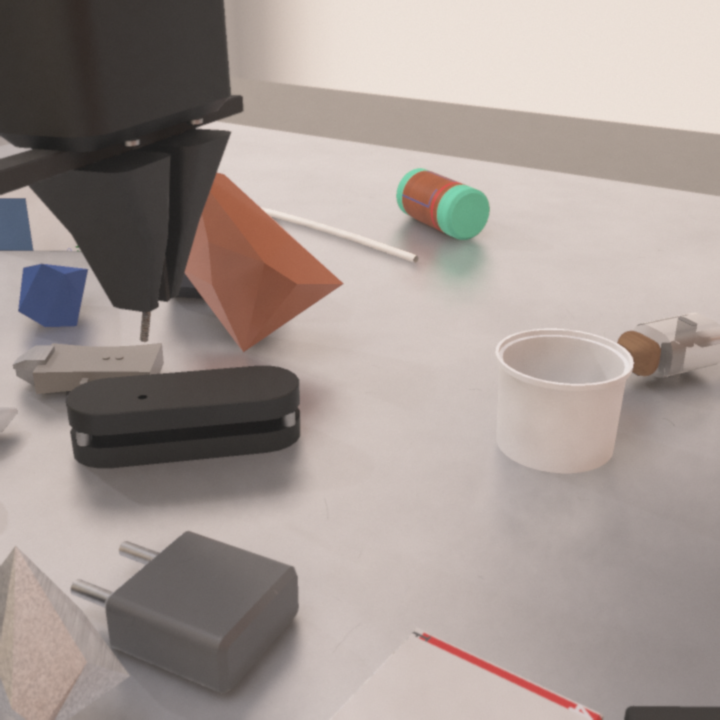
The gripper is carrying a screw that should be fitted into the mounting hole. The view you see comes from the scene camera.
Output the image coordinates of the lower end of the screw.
(144, 340)

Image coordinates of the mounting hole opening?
(142, 397)

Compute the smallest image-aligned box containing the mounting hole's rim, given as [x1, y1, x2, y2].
[137, 394, 147, 399]

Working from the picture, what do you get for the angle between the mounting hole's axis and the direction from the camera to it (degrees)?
63°

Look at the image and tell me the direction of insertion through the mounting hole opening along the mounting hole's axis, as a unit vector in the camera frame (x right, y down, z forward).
[-0.01, 0.91, 0.42]

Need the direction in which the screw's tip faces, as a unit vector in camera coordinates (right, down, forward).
[-0.19, 0.85, 0.48]

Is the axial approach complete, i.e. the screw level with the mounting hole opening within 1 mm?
no

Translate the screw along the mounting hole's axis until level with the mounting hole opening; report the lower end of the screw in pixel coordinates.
(149, 394)

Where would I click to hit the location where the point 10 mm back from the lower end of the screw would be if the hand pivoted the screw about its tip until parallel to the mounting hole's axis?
(141, 312)

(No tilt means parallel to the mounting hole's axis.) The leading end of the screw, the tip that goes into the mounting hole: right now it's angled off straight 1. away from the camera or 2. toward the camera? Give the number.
1

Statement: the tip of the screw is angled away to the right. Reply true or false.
false

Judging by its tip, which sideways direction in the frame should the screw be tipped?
Right

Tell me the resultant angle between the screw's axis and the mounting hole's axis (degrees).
12°
